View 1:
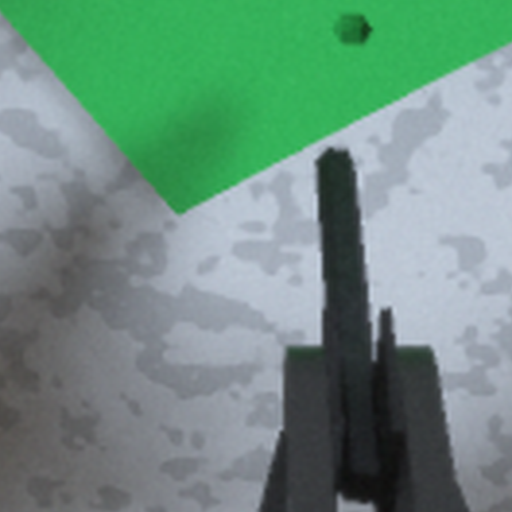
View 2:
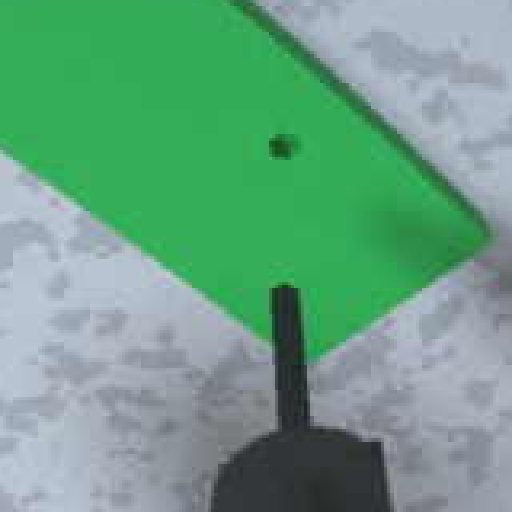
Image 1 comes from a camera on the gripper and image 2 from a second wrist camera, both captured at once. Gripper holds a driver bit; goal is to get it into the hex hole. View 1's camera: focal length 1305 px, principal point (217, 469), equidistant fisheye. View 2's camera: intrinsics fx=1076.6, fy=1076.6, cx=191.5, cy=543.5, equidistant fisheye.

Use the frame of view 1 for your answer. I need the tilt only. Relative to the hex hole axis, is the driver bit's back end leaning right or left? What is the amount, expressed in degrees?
Right, 2°
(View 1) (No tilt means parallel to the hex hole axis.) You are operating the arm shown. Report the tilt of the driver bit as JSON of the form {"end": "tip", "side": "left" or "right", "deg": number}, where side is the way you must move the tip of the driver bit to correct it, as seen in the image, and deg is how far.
{"end": "tip", "side": "right", "deg": 2}
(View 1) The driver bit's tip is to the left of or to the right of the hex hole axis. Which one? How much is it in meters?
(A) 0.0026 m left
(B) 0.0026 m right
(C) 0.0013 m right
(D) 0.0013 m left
A
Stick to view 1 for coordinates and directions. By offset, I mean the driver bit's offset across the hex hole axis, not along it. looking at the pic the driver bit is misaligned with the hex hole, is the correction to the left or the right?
to the right
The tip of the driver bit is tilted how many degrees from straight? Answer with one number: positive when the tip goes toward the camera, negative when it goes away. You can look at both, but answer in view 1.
+4°
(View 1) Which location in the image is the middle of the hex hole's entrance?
(351, 31)
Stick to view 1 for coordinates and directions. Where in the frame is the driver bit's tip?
(334, 161)
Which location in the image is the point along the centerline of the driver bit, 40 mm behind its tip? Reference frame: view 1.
(356, 419)
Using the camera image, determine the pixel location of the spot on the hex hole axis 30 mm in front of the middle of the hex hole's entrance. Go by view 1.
(356, 146)
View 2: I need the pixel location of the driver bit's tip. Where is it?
(284, 294)
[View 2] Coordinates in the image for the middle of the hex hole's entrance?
(285, 147)
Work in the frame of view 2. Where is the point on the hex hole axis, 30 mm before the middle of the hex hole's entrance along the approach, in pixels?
(285, 260)
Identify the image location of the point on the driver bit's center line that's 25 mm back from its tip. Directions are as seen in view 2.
(294, 416)
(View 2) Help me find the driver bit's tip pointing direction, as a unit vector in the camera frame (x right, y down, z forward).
[0.01, -0.77, 0.64]
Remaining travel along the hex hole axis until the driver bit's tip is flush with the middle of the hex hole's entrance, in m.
0.0343 m
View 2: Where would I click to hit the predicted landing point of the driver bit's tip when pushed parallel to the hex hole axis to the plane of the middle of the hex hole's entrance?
(285, 161)
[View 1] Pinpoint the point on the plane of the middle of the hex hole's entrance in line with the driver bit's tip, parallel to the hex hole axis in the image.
(332, 27)
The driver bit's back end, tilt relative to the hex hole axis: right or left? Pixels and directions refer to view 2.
Right
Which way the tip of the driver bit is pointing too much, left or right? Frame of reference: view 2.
It points too much to the left.
